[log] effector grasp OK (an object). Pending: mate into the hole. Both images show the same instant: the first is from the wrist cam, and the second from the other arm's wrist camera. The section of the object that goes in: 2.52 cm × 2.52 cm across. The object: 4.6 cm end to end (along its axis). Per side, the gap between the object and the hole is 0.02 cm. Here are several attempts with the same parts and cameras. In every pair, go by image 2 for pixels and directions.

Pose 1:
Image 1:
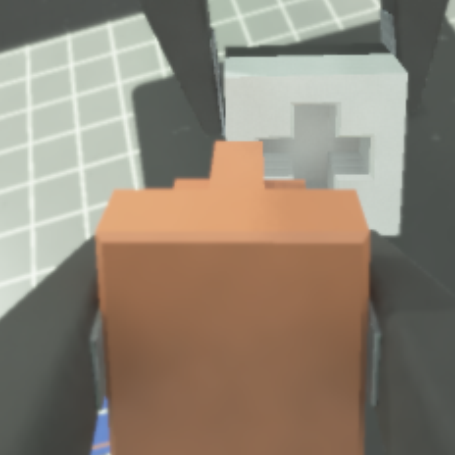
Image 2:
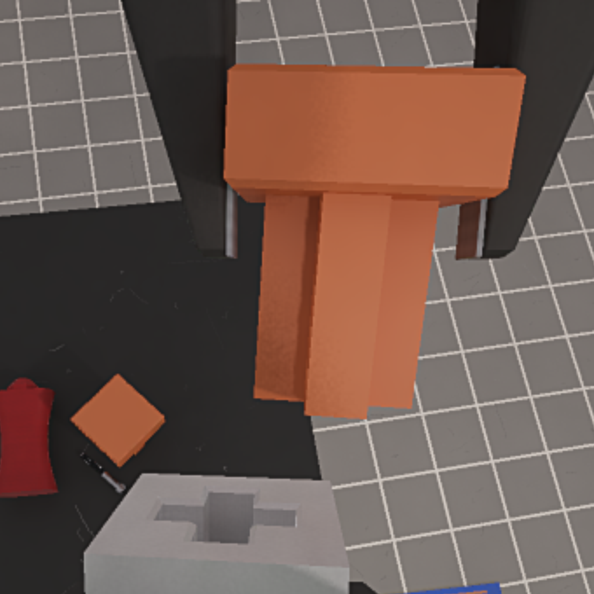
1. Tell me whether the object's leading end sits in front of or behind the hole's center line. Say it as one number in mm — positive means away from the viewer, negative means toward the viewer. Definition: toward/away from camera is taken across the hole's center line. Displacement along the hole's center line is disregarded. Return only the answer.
-2.3
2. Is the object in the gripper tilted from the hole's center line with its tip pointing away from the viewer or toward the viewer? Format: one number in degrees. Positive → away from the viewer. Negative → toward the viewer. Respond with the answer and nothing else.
4
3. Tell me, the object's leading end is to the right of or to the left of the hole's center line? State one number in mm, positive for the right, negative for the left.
17.5
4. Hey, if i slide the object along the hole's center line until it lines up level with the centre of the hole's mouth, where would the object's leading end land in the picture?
[323, 520]
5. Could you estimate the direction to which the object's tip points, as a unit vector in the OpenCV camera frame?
[-0.04, 0.96, 0.29]

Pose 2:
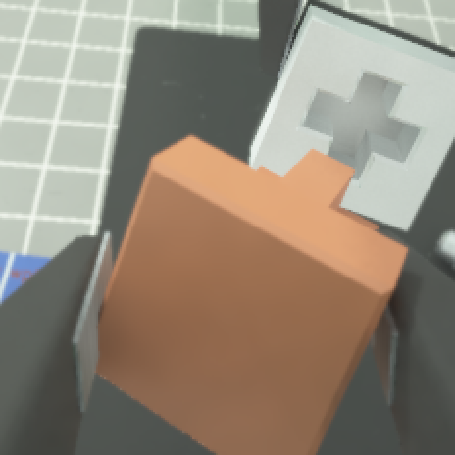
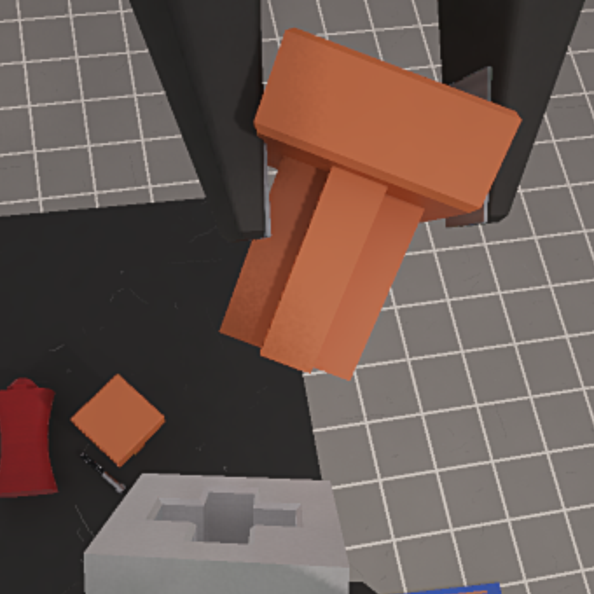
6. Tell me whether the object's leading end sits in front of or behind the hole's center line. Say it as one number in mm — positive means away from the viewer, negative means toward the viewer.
9.7
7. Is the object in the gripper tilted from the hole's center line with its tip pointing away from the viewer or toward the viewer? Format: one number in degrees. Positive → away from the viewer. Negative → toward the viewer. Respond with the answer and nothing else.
3
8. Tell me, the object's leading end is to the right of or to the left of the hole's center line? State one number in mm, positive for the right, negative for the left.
10.1
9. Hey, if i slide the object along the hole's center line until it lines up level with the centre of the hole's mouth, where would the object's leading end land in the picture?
[279, 494]
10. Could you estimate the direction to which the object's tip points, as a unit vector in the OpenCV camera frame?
[-0.34, 0.90, 0.28]

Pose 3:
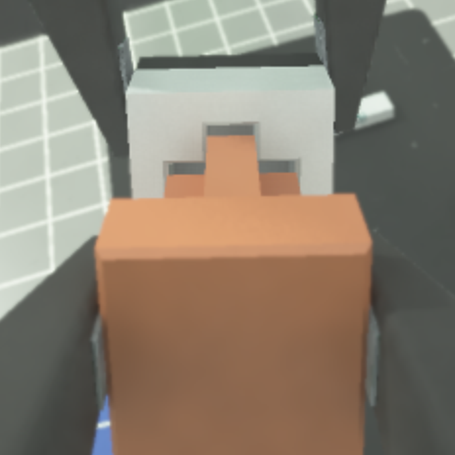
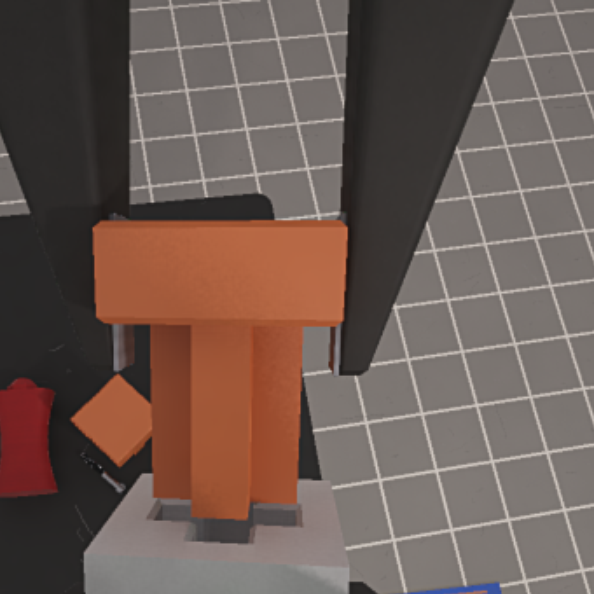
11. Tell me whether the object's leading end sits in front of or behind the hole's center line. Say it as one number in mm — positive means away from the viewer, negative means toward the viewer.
0.0
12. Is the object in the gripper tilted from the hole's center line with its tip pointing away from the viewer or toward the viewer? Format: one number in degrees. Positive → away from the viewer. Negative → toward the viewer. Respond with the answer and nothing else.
0
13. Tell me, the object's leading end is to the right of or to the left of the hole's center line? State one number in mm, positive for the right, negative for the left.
0.0
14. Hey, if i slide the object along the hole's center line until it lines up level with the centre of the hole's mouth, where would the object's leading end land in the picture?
[226, 511]
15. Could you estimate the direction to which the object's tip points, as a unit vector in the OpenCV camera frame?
[-0.01, 0.97, 0.22]

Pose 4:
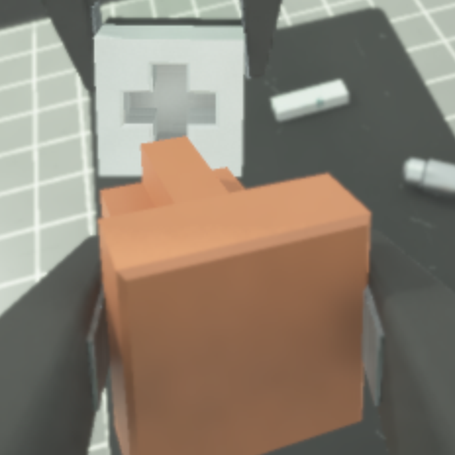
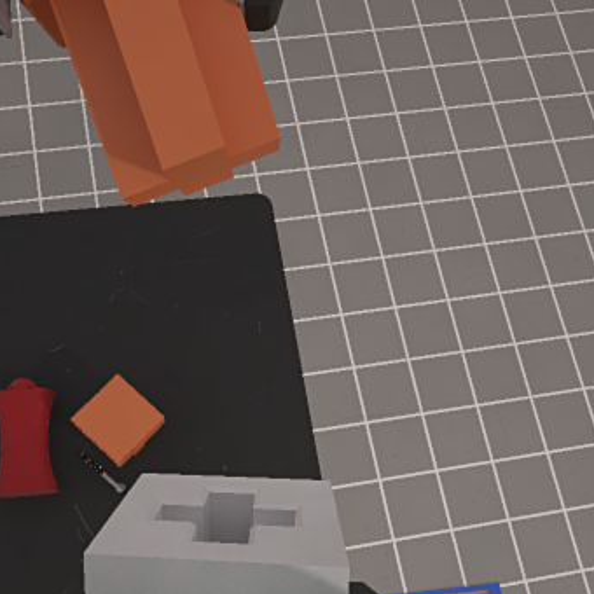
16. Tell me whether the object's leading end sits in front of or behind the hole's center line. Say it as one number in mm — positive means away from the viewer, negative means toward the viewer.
-4.0
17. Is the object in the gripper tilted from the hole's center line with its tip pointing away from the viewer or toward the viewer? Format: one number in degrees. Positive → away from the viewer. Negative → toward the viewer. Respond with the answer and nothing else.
-2
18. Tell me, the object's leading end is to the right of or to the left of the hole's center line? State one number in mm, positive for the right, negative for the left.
-4.3
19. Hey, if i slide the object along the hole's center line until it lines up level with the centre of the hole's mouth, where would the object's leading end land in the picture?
[202, 519]
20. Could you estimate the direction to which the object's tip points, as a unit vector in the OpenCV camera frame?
[0.33, 0.93, 0.18]
